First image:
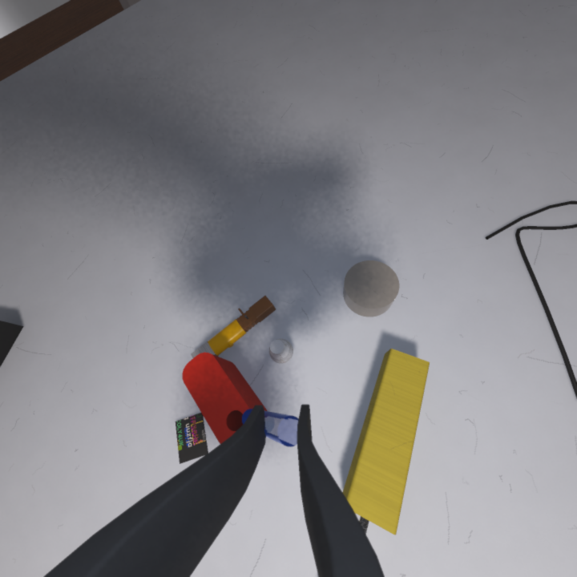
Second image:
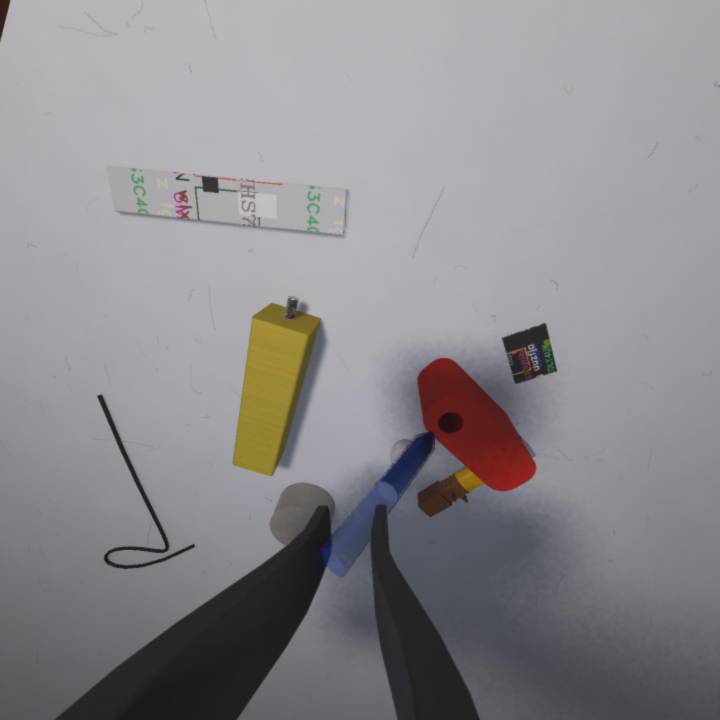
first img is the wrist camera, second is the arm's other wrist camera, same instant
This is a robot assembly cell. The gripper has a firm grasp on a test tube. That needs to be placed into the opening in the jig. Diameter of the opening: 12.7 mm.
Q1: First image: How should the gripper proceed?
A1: Swing the test tube's back end 6 degrees toward the top of the picture and 29 degrees further from the camera, pivoting on its tip. Shift the test tube 1 mm toward the bottom of the picture and 10 mm further from the camera. Then guide it straight in.

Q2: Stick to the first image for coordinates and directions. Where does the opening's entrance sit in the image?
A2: (235, 420)

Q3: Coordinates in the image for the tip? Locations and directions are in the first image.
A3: (247, 417)

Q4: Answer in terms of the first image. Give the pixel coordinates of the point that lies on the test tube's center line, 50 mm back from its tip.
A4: (269, 424)

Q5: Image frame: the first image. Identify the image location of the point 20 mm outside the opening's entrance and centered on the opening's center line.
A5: (224, 422)

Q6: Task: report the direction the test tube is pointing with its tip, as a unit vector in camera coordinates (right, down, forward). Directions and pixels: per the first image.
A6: [-0.36, 0.36, 0.86]

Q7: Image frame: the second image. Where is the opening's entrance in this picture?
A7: (450, 423)

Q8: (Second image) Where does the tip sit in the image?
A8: (432, 433)

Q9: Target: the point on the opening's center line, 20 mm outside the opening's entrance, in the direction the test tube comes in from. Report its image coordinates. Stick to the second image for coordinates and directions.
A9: (457, 448)

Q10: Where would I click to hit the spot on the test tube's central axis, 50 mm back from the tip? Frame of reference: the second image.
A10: (379, 501)

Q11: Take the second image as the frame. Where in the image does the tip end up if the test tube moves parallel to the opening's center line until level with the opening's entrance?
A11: (431, 427)

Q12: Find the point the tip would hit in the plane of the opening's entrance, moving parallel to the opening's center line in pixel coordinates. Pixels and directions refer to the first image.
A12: (249, 416)
